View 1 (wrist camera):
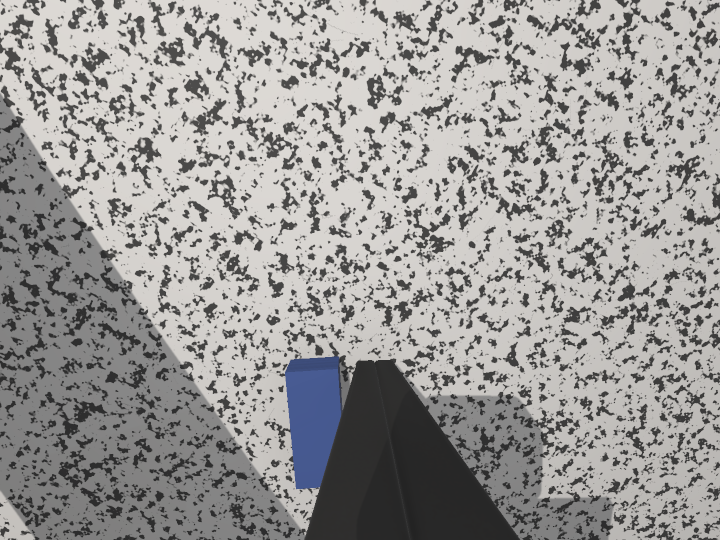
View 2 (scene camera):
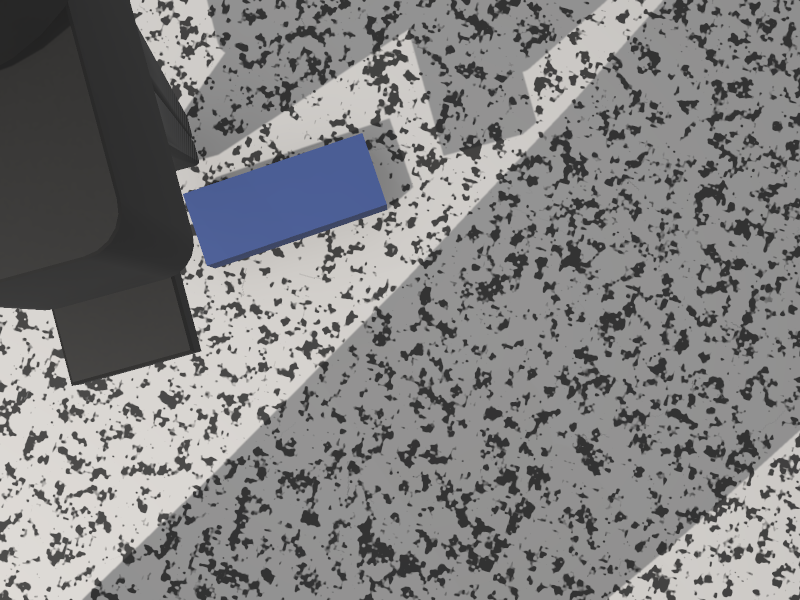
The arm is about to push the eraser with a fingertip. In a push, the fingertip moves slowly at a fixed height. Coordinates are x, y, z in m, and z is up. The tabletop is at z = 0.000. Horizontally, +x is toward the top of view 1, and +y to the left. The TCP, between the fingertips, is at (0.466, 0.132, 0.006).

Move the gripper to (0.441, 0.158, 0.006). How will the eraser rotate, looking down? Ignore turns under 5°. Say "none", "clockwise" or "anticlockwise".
anticlockwise
